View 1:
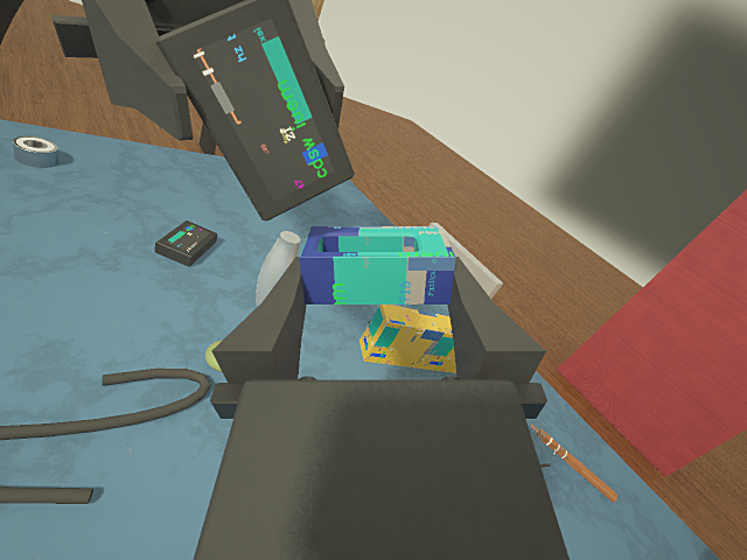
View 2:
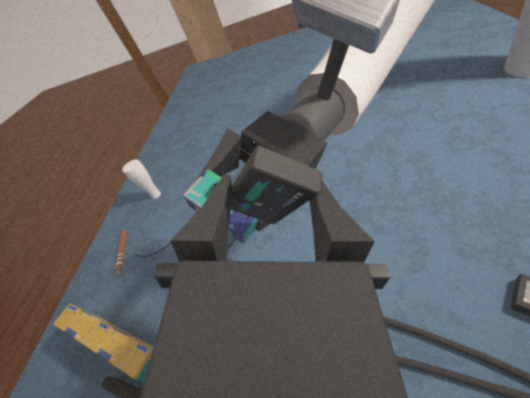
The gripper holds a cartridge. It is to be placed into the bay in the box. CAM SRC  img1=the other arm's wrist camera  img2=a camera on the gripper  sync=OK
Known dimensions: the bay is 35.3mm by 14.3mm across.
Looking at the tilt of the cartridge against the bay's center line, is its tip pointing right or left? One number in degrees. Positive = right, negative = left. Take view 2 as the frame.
-19
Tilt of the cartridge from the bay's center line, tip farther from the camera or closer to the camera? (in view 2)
Farther
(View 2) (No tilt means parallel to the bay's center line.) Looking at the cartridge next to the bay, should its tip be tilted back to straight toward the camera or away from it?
Its tip should be tilted back toward the camera.
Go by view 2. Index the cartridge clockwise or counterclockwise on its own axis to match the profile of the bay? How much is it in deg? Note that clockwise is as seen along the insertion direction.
Clockwise, 23°
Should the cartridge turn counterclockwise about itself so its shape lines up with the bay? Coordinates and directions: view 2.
No
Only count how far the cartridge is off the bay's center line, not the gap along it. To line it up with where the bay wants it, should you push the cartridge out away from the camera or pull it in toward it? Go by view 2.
Push out
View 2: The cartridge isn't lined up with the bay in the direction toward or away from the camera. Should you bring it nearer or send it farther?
Farther
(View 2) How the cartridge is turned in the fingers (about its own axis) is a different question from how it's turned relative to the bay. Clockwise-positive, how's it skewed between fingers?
+12°
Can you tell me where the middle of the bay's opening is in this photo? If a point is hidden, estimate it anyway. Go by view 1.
(368, 241)
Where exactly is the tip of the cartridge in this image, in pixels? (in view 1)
(306, 193)
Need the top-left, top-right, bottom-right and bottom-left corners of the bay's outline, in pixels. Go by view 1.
(321, 233), (416, 233), (420, 250), (315, 250)
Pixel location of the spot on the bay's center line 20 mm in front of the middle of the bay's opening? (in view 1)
(367, 185)
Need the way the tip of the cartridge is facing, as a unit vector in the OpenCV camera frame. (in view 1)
[0.31, 0.73, 0.61]
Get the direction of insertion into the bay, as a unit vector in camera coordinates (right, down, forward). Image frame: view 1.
[0.00, 0.86, 0.51]
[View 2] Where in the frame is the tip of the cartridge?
(252, 207)
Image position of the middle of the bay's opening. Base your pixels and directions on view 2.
(228, 201)
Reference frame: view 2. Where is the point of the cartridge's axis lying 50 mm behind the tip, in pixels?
(288, 170)
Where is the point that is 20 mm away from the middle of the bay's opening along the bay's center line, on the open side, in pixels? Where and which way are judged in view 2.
(225, 187)
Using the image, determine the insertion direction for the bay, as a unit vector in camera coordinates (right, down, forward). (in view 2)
[-0.02, 0.43, 0.90]
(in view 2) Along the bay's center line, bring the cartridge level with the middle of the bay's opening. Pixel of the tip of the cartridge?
(252, 218)
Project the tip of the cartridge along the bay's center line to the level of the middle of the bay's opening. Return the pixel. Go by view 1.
(311, 241)
